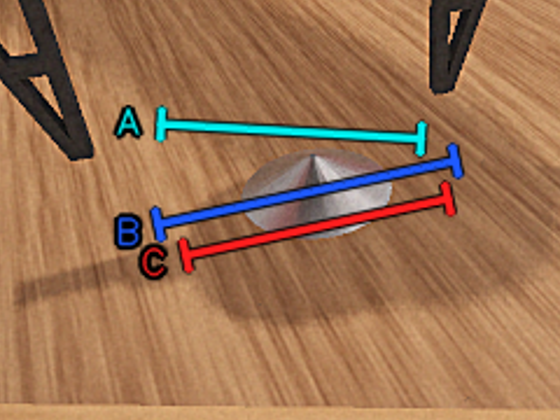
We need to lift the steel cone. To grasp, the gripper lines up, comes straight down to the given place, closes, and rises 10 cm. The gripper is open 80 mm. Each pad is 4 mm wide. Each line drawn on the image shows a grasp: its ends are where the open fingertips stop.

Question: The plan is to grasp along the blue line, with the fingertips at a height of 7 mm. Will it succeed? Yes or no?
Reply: No
